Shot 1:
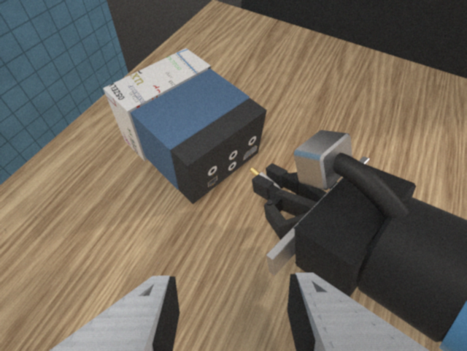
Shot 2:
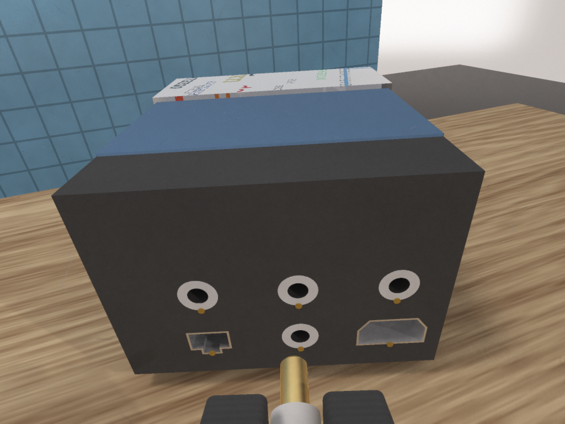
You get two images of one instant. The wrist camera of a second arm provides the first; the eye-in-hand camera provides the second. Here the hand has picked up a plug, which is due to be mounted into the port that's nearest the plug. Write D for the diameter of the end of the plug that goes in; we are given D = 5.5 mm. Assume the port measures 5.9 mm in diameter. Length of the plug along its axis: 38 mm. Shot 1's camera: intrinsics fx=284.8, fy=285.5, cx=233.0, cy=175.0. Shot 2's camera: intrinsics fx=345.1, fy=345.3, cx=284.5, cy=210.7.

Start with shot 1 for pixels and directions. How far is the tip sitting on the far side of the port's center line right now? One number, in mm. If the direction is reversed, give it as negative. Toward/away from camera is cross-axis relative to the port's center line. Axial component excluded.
-5.9
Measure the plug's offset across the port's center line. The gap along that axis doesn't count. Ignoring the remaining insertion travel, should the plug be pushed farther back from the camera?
Yes.
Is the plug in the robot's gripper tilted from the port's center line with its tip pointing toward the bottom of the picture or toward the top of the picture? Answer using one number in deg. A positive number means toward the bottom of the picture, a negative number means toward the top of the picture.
0
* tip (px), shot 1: [251, 168]
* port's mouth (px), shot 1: [233, 155]
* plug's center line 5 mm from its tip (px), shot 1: [254, 171]
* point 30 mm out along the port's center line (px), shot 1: [254, 173]
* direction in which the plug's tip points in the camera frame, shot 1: [-0.70, -0.62, 0.36]
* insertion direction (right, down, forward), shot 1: [-0.70, -0.62, 0.36]
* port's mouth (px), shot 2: [297, 290]
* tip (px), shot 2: [293, 361]
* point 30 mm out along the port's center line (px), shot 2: [304, 395]
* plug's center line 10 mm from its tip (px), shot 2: [295, 410]
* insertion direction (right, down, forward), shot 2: [-0.02, -0.52, 0.85]
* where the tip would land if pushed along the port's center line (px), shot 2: [289, 275]
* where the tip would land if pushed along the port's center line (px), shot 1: [232, 152]
